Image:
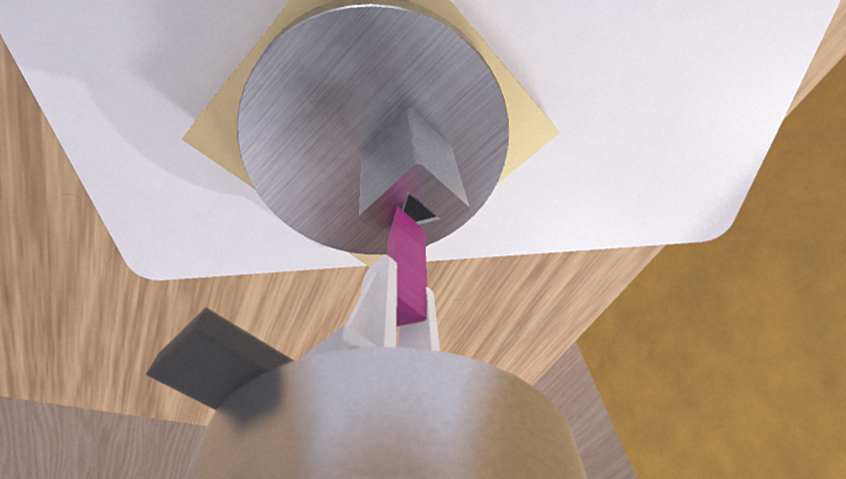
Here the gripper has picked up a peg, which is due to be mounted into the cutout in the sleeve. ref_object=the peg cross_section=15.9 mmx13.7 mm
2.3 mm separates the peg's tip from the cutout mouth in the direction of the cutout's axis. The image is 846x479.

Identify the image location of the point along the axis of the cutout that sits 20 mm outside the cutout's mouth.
[418, 244]
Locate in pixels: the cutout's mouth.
[414, 213]
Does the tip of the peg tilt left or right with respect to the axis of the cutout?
Right
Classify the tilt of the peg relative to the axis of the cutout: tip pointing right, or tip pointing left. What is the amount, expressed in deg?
4 degrees right
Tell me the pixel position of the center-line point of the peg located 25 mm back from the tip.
[402, 261]
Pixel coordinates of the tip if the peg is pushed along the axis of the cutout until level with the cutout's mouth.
[403, 221]
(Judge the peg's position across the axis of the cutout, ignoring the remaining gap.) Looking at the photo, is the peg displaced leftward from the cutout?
Yes
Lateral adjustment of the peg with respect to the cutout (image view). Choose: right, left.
Right
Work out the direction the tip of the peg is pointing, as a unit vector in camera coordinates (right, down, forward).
[-0.02, -0.55, 0.84]
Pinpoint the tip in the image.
[403, 225]
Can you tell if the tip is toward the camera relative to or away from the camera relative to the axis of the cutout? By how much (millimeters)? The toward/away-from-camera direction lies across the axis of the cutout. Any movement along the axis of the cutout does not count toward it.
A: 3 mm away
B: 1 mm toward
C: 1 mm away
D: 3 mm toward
A
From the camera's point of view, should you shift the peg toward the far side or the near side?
The near side
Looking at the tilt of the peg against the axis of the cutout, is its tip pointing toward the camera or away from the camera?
Away
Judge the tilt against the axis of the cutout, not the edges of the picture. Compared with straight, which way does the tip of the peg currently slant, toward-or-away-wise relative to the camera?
Away from the camera
